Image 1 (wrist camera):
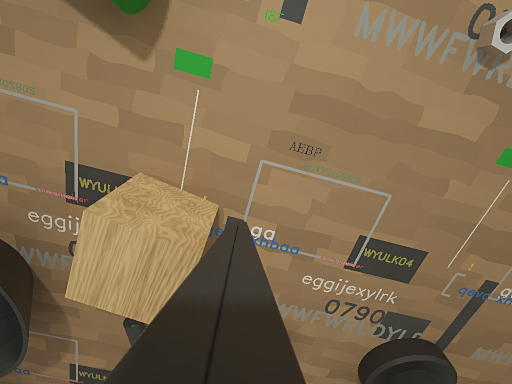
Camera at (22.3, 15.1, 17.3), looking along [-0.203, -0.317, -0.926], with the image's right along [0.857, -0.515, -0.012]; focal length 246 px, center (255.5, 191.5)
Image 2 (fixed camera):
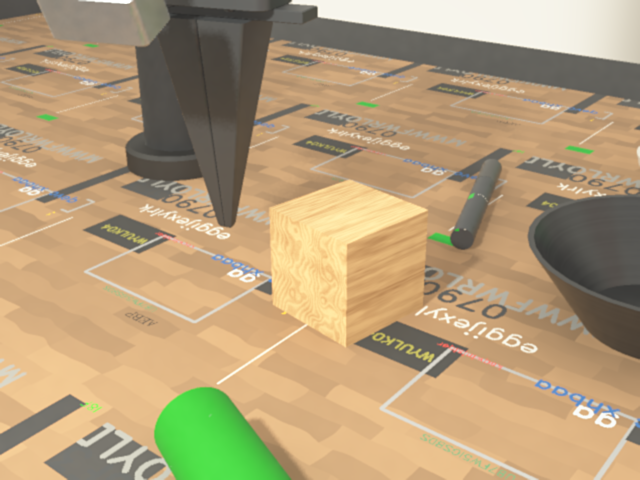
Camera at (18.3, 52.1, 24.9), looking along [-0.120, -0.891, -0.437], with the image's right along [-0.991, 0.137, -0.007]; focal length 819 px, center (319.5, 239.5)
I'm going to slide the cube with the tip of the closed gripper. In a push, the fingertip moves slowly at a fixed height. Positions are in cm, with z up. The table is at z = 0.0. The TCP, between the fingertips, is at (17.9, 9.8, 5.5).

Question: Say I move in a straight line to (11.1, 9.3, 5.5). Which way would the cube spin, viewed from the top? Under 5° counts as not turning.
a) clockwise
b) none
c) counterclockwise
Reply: a

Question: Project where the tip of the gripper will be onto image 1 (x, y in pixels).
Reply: (150, 280)

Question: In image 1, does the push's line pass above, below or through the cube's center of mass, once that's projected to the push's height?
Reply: Below it

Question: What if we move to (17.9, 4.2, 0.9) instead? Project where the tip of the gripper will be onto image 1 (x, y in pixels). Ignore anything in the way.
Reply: (281, 249)

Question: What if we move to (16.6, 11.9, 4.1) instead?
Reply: (203, 196)

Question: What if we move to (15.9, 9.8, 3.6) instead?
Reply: (214, 223)

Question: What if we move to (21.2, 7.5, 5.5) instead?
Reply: (311, 229)

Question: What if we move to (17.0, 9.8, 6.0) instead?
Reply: (224, 236)

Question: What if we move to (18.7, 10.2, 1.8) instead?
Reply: (249, 187)

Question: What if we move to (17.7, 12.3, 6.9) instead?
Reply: (204, 202)

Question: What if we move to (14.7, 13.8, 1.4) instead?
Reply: (172, 171)
